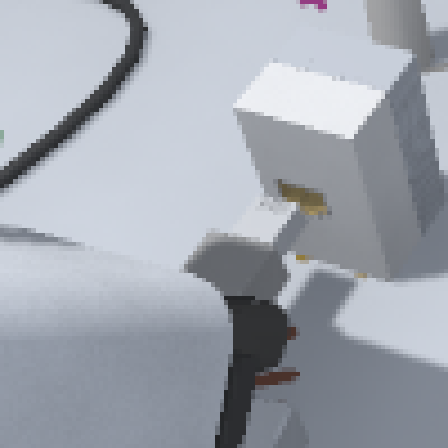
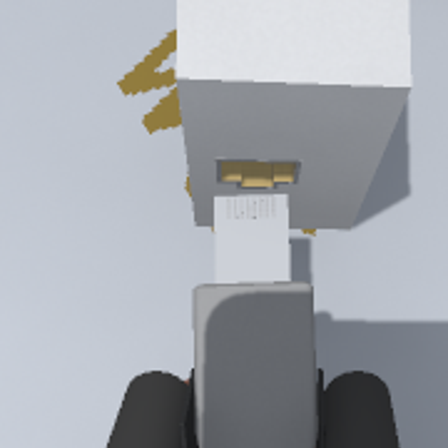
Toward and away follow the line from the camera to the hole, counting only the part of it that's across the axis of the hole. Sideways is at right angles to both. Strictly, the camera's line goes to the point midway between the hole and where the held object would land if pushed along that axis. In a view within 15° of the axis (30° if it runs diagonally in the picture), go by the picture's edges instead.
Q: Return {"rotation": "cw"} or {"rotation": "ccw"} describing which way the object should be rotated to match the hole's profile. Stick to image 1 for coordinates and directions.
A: {"rotation": "cw"}
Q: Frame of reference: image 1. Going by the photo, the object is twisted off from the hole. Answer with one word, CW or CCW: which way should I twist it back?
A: CW
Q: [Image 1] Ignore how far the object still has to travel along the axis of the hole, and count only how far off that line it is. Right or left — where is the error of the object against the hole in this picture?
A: Left
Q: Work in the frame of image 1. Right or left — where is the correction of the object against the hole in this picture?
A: Right
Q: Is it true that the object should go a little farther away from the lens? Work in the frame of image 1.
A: Yes
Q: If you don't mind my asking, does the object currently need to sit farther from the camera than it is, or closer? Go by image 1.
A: farther
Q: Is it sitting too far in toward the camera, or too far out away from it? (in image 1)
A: Too far in toward the camera
